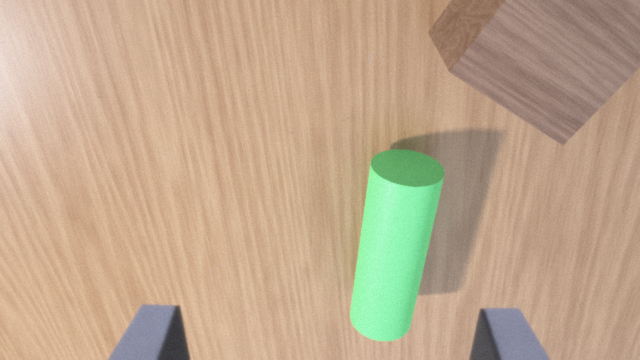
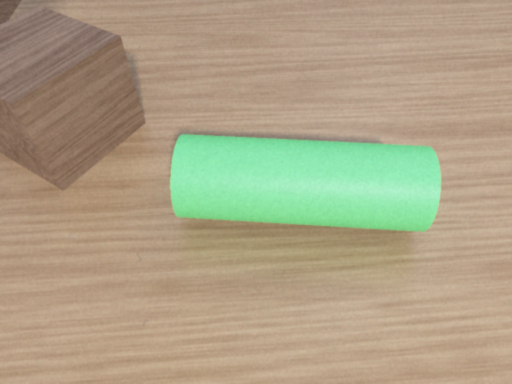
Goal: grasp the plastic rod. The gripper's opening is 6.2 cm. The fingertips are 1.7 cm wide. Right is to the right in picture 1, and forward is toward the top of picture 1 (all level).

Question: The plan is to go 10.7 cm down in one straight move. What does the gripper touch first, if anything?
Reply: Nothing
